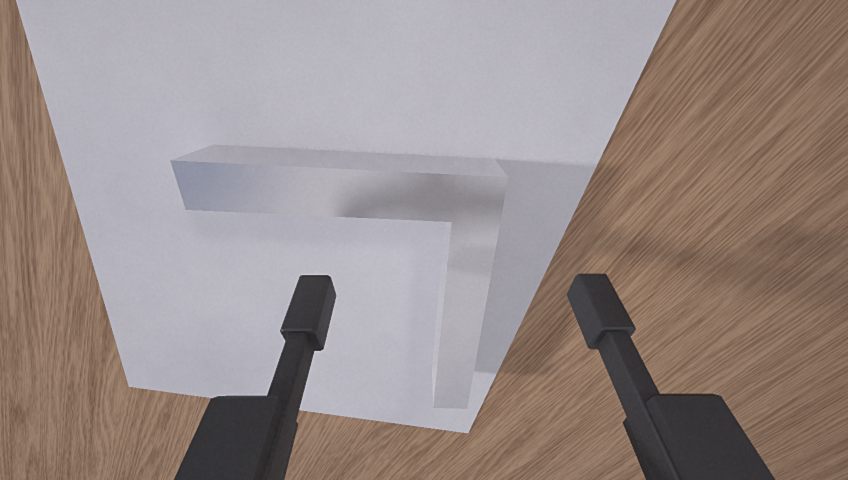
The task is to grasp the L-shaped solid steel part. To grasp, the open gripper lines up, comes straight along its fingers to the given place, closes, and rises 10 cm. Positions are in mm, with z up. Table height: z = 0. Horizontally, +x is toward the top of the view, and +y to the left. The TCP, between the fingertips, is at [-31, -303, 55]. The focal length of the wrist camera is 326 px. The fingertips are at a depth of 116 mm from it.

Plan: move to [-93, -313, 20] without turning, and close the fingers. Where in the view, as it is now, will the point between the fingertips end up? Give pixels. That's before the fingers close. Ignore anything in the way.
[462, 340]

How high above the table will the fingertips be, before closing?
20 mm

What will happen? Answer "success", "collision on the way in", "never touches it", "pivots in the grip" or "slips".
pivots in the grip

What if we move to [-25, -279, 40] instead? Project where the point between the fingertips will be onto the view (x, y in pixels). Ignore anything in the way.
[389, 248]

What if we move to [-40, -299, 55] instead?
[442, 304]

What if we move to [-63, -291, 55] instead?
[420, 349]

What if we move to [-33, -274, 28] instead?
[381, 251]
